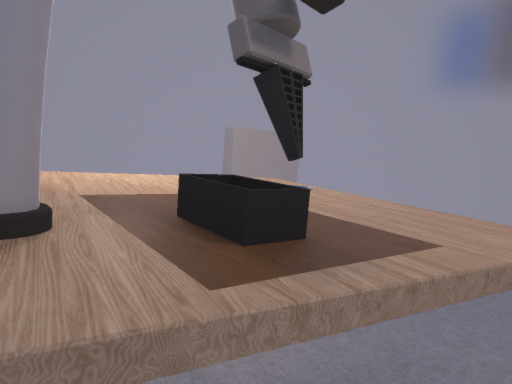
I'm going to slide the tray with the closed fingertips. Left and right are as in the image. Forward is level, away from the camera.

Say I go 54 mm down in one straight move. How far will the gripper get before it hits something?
About 28 mm
